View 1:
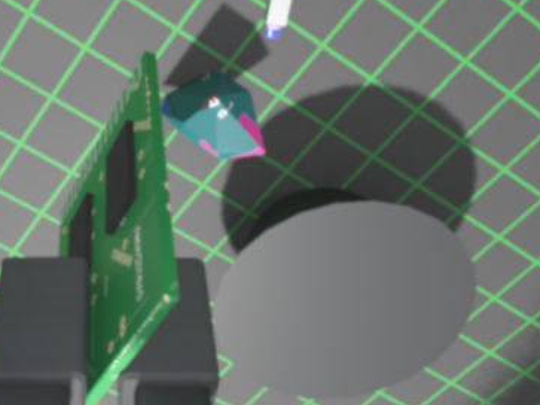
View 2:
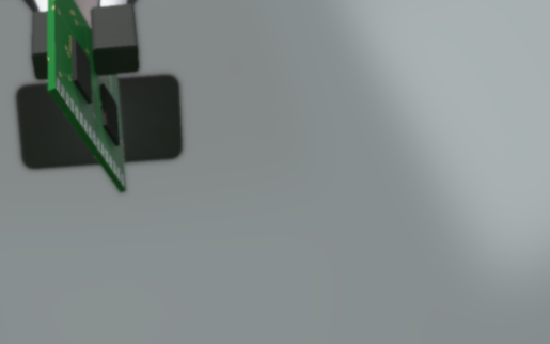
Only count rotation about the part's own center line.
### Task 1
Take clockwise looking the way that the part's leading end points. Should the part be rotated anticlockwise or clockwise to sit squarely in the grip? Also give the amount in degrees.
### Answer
22° anticlockwise
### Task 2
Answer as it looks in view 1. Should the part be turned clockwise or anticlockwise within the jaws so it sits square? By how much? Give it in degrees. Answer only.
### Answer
22° anticlockwise
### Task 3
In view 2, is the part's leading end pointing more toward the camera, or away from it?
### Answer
Toward
